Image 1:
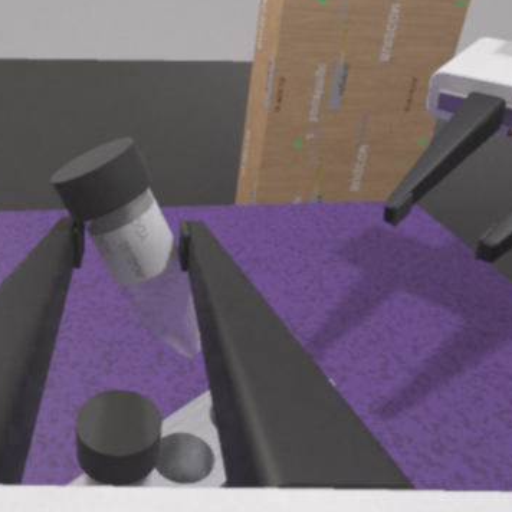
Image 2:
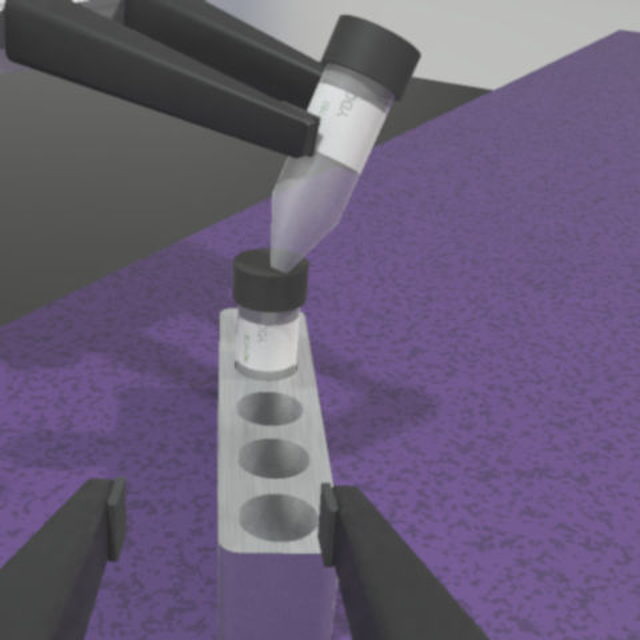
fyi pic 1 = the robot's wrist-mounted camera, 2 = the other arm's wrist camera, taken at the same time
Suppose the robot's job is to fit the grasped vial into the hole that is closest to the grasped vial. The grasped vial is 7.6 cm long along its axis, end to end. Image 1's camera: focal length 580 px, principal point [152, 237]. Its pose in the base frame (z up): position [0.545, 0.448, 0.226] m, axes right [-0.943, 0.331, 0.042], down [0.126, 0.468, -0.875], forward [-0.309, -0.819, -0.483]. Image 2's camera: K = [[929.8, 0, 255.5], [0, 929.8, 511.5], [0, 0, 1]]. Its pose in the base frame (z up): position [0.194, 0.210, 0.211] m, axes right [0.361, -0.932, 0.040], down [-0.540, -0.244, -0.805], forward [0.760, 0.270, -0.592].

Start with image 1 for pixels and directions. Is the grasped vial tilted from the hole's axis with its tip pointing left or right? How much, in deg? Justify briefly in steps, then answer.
Tip at [191, 351]
50 mm back along its center line: [129, 231]
If it were straight, that would be at [204, 225]
The difference has a component of 74.6 px left
At about 3.19 px/mm, that's 74.6 / 3.19 = 23.4 mm
Its top leans asin(23.4 / 50) = 28° that way, so its tip points right
Final answer: Right, 28°
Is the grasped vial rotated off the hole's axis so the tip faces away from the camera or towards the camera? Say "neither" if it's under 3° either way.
neither
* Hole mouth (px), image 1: [183, 457]
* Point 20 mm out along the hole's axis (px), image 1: [186, 420]
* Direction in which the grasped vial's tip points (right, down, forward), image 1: [0.42, 0.83, 0.35]
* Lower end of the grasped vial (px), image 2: [278, 269]
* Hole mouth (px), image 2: [269, 408]
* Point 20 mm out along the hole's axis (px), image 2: [272, 358]
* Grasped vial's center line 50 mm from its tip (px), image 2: [343, 120]
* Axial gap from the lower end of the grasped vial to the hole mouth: 52.7 mm
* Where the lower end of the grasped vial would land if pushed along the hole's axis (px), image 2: [270, 408]
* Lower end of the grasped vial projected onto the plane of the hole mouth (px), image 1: [181, 456]
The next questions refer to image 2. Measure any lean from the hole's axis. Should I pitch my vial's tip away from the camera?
Yes.
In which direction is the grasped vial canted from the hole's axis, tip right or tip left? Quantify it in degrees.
Left, 21°
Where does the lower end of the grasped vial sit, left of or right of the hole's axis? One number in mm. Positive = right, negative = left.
0.5
